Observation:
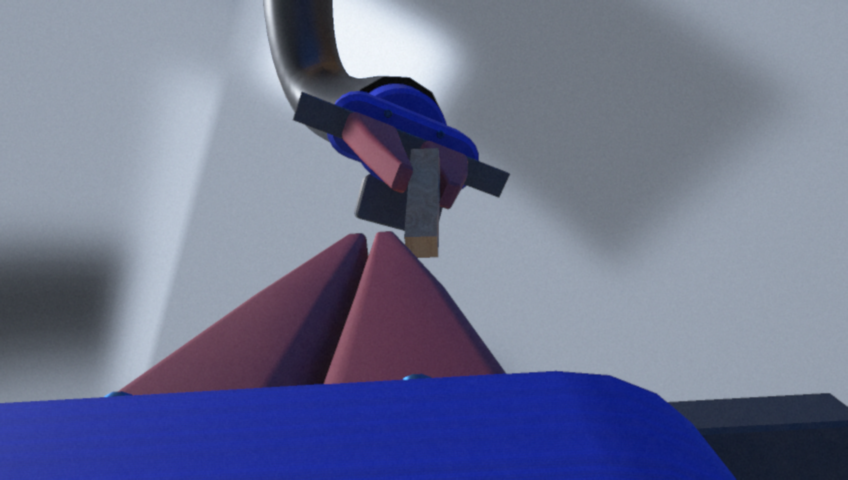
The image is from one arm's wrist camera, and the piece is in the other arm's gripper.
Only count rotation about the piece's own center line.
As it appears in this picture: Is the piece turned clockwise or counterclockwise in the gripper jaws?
Counterclockwise

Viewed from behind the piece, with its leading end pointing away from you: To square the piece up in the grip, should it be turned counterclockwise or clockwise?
Counterclockwise

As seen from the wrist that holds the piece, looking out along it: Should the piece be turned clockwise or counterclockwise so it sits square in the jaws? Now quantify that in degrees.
27.2° counterclockwise

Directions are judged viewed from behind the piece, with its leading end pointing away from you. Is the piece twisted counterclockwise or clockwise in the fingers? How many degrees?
27.2° clockwise
